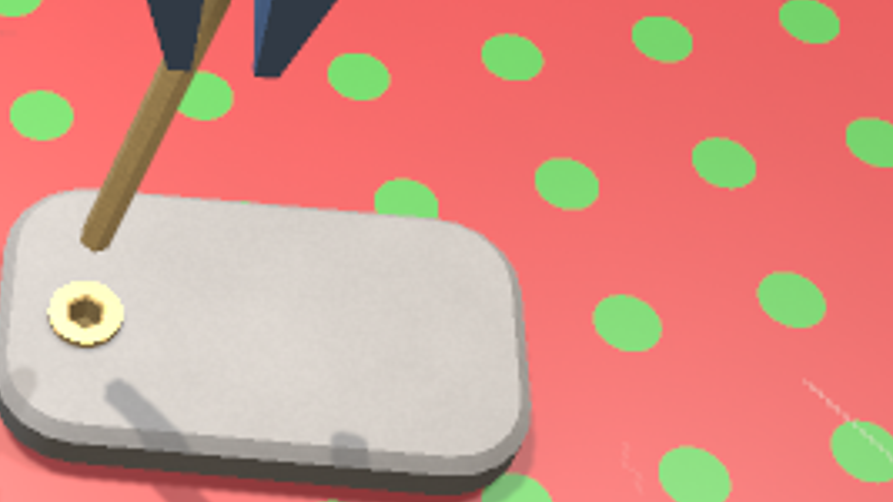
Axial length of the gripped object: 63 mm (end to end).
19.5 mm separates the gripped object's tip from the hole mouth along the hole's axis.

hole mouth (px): (85, 311)
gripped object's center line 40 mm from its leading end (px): (194, 33)
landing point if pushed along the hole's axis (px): (84, 327)
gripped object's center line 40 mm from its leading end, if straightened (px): (118, 20)
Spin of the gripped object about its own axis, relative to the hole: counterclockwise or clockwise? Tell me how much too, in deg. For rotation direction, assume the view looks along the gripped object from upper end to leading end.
Can't tell exactly from this view: probably between 14 degrees clockwise and 16 degrees counterclockwise. I'd look again from closer, or from another side.
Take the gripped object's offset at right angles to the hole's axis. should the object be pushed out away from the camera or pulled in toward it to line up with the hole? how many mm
pushed out away from the camera, 2.4 mm
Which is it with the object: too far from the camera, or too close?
Too close to the camera, 2.4 mm.
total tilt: 12 degrees
